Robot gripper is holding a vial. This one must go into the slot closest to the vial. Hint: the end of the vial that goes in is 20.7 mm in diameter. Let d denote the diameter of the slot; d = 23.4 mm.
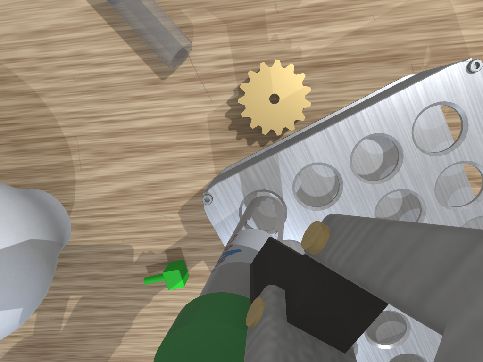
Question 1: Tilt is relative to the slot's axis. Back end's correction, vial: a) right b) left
a

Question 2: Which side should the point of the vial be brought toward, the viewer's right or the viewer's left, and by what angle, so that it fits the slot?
The viewer's left, 5°

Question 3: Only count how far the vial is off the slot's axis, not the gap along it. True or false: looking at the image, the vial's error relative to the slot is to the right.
True

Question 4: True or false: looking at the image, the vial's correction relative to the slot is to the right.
False

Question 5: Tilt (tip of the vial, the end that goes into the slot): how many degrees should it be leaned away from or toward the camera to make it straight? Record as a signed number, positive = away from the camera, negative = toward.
-3°
